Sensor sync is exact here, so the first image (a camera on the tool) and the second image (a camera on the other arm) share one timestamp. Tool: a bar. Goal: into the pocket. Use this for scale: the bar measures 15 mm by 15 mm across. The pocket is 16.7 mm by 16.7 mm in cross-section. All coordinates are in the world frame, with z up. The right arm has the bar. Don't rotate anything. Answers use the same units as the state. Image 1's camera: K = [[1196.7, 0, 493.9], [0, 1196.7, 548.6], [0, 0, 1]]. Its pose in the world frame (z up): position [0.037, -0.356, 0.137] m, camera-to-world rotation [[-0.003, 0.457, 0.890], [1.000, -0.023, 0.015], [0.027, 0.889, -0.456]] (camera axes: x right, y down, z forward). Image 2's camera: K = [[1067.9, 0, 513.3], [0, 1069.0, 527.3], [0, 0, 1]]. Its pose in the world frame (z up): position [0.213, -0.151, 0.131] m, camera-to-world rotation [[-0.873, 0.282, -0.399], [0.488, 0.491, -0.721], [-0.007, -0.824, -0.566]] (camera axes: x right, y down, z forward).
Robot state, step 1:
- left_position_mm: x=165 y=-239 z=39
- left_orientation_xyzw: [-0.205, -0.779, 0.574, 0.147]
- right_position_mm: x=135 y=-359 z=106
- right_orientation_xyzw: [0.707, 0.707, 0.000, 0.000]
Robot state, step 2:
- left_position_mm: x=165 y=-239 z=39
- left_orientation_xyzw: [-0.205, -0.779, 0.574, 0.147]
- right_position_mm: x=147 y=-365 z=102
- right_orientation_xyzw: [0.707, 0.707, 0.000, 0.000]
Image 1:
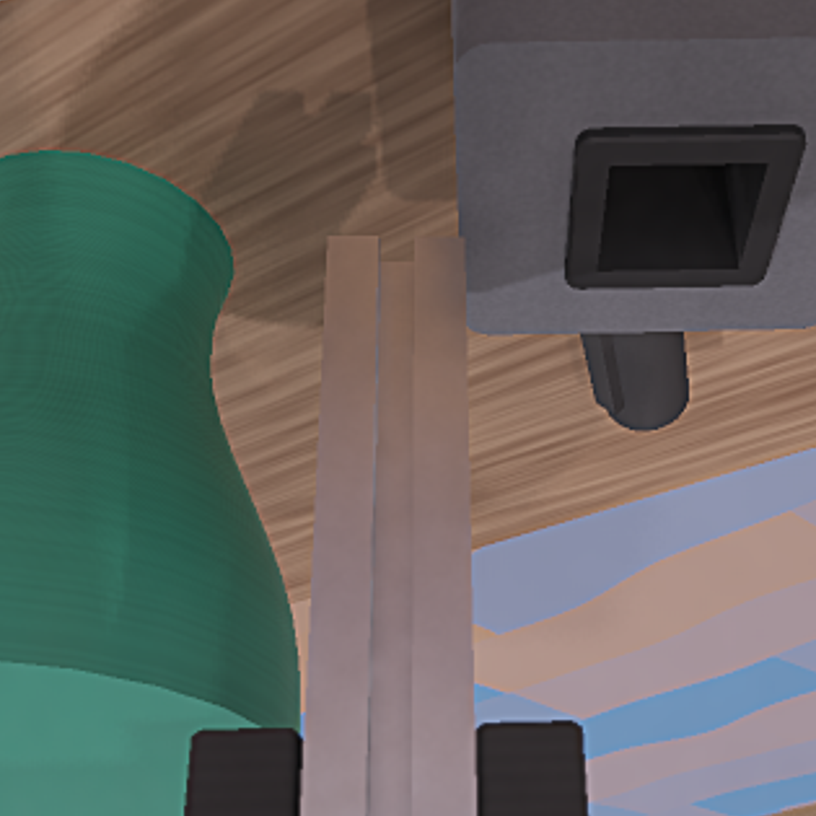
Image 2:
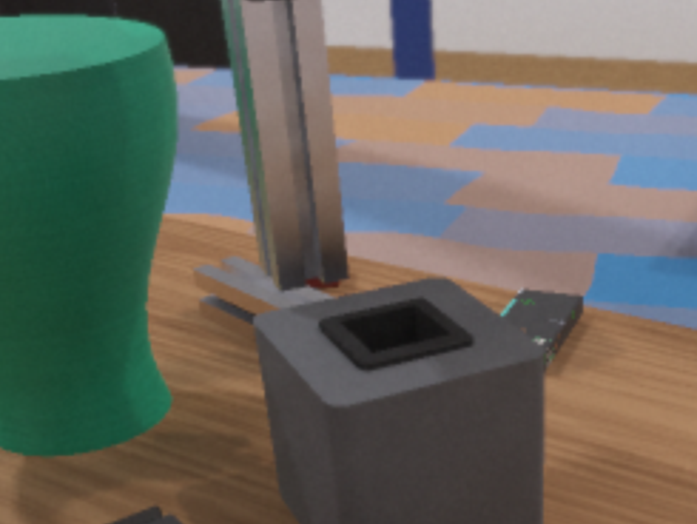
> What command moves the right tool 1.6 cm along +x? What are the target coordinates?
x=163 y=-365 z=102
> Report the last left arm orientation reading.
[-0.205, -0.779, 0.574, 0.147]
